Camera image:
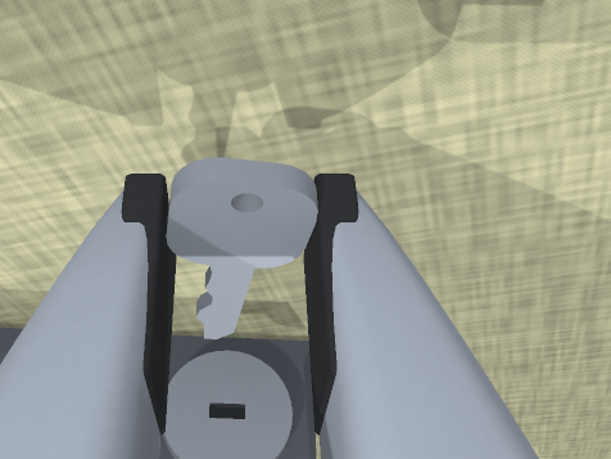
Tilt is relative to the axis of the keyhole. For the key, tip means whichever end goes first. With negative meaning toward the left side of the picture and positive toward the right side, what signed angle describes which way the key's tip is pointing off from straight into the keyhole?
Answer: -5°

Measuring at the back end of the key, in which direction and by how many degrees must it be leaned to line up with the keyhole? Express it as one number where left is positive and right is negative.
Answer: +5°

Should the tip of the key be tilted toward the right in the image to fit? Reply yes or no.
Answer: yes

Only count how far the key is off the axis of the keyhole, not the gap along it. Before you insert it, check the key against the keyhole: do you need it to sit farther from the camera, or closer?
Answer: Farther

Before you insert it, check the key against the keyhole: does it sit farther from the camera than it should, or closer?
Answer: Closer

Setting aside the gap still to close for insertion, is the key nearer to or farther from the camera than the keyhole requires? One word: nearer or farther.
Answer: nearer

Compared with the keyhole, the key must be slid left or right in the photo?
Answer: Right

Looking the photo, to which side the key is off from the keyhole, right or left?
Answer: Left

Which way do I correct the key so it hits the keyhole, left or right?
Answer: right
